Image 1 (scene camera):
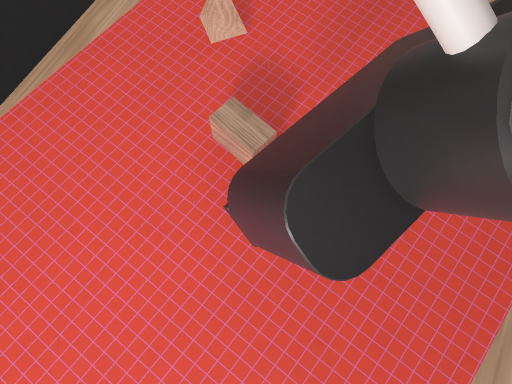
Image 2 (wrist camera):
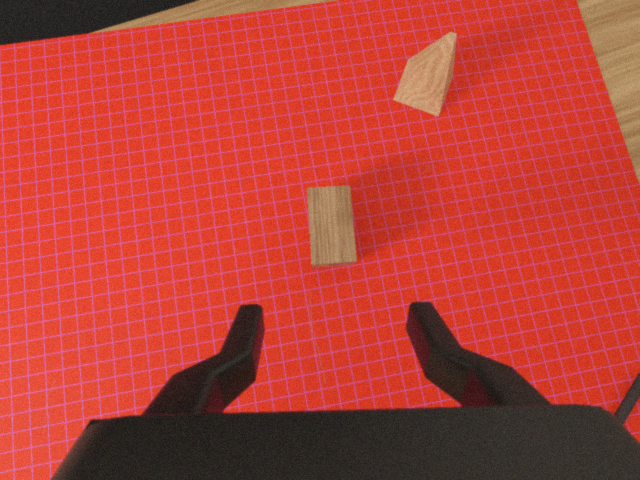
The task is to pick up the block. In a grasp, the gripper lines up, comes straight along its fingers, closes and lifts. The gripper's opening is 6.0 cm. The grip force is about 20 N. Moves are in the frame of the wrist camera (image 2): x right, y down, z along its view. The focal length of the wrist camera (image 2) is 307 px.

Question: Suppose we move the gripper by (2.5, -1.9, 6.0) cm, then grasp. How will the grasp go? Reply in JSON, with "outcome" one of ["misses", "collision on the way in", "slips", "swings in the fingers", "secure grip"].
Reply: {"outcome": "collision on the way in"}

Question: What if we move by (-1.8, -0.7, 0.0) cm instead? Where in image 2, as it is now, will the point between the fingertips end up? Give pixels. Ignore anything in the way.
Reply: (292, 302)

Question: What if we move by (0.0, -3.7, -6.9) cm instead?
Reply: (354, 216)

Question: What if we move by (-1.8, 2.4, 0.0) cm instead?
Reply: (291, 376)

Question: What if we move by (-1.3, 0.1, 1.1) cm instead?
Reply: (305, 313)
